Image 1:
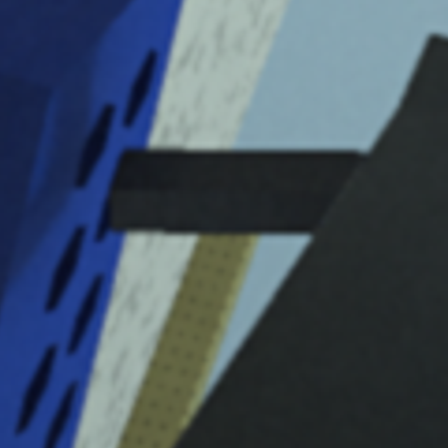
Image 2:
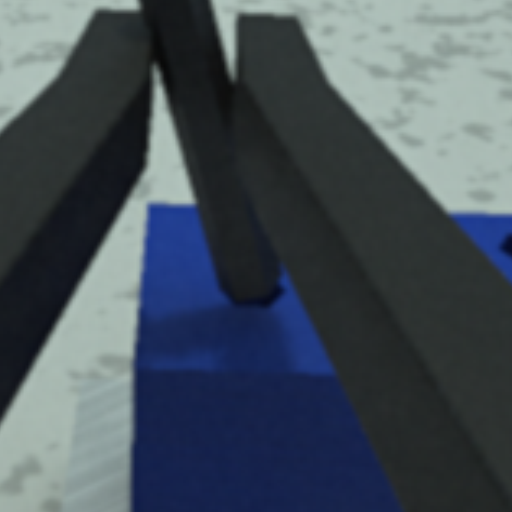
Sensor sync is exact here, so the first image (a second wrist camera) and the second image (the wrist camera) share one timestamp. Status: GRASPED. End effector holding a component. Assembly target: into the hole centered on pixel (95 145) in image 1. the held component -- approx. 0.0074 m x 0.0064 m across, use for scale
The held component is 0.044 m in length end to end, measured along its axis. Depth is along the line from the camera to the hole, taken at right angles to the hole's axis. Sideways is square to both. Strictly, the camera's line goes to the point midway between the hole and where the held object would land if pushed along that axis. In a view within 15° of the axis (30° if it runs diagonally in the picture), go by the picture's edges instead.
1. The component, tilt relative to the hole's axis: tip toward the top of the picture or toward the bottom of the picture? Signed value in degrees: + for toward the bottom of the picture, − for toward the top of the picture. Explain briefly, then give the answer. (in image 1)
Tip at (121, 190)
10 mm back along its center line: (242, 191)
If it were straight, that would be at (239, 222)
The difference has a component of 30.6 px toward the top of the picture
At about 13.66 px/mm, that's 30.6 / 13.66 = 2.2 mm
Its back end leans asin(2.2 / 10) = 13° that way, so its tip points toward the bottom of the picture
So: 13
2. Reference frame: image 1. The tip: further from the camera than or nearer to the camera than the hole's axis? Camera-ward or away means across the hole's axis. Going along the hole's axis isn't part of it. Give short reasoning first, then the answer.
Image 1: tip at (121, 190), hole at (95, 145)
Image 2: tip at (252, 284), hole at (252, 289)
Let g be the gap along the axis, d the offset away from image 1's camera, and s the offset downward in image 1
s ≈ 2.7 mm
In image 1 it looks 3.2 mm out along the axis: 0.98 g + 0.22 d = 3.2
In image 2 it looks 0.0 mm across the axis (right is positive): 0.49 d + 0.87 s = 0.0
Solving: g = 4.3 mm, d = -4.8 mm
So: Nearer
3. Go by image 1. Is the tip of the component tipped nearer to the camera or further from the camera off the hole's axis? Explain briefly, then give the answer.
If it were straight, the component would be seen about 79° from end-on
It's seen about 71° from end-on
Its back end leans 79 - 71 = 8° nearer to the camera, so its tip points further from the camera
So: Further
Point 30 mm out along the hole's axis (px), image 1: (434, 237)
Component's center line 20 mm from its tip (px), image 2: (209, 128)
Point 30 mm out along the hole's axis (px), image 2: (264, 54)
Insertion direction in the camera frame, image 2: [-0.03, 0.93, 0.36]
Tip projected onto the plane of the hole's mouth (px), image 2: (250, 317)
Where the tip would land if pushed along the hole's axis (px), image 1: (69, 176)
